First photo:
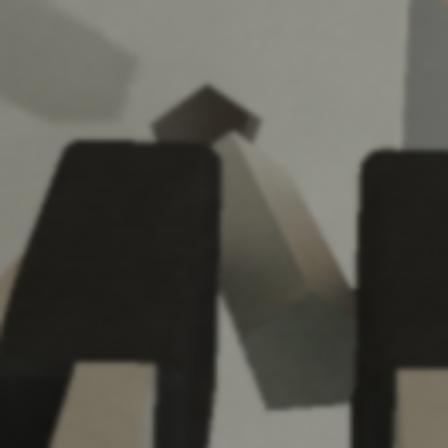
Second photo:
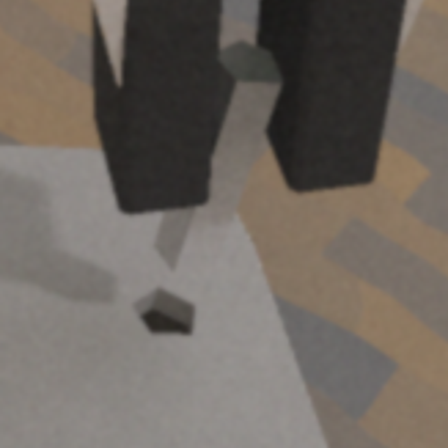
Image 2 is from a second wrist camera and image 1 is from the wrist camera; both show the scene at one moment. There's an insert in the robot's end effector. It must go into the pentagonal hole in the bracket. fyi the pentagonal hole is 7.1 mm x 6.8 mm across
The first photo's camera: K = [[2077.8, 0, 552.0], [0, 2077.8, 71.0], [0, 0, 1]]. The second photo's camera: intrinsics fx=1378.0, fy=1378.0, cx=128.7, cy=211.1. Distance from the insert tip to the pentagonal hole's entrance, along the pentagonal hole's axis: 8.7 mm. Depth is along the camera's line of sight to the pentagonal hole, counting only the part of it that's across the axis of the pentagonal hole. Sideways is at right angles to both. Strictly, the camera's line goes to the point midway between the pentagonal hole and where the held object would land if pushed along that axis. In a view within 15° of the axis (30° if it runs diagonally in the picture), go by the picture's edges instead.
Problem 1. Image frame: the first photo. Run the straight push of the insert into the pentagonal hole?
Yes. It's lined up and straight, so push it straight in.
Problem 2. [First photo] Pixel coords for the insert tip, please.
(230, 186)
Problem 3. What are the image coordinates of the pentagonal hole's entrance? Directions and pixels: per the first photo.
(206, 138)
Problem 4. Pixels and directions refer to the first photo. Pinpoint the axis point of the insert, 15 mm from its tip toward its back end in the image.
(276, 285)
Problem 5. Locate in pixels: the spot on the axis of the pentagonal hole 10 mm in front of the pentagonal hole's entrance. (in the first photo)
(232, 193)
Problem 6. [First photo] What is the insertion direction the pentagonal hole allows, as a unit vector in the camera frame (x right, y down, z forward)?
[-0.30, -0.29, 0.91]
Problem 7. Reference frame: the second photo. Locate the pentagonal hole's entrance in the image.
(165, 312)
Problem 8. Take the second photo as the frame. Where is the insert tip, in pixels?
(187, 254)
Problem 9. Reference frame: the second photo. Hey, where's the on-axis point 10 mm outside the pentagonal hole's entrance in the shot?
(189, 244)
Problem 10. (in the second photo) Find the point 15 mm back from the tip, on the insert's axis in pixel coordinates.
(225, 139)
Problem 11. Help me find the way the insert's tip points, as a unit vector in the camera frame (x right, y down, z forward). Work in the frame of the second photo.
[-0.21, 0.73, 0.65]
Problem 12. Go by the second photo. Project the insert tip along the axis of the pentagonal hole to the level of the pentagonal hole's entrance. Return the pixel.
(167, 313)
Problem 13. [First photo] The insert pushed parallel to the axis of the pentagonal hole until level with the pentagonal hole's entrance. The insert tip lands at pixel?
(208, 139)
